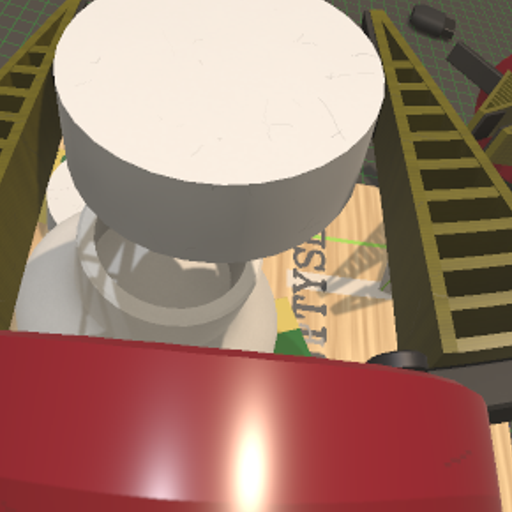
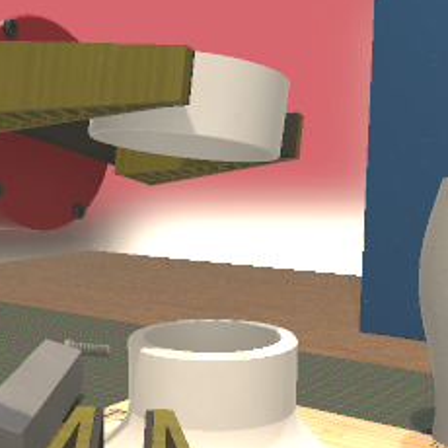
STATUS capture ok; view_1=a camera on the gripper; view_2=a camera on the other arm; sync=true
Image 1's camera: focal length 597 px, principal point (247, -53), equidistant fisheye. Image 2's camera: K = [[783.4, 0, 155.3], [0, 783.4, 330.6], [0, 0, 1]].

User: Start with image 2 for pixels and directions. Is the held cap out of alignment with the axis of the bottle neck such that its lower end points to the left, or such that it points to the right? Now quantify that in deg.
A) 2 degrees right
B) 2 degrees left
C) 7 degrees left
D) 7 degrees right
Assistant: C

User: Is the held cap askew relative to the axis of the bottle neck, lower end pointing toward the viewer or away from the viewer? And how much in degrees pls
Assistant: Toward, 6 degrees

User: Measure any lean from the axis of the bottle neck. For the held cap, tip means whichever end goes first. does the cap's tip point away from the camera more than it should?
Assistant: no

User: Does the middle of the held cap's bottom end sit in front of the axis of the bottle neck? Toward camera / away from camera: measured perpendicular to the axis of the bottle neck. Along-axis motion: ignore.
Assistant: No

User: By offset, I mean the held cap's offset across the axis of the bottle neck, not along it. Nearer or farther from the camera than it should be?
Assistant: farther
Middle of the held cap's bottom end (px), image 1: (213, 139)
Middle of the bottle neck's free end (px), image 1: (171, 239)
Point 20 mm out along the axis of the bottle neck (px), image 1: (187, 192)
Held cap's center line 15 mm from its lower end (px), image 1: (219, 70)
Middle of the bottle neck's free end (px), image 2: (212, 335)
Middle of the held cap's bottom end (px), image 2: (183, 147)
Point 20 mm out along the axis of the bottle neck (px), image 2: (212, 259)
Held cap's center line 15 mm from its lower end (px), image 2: (191, 86)
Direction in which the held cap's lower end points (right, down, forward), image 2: [-0.12, 0.99, 0.11]
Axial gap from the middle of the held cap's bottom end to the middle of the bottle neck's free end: 48 mm
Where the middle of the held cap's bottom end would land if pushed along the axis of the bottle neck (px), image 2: (184, 331)
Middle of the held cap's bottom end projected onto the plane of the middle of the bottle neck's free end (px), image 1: (168, 271)

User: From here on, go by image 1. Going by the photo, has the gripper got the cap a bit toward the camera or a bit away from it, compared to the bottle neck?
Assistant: A bit toward the camera, 8 mm.

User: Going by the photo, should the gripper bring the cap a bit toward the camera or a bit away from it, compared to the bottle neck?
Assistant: A bit away from the camera, 8 mm.
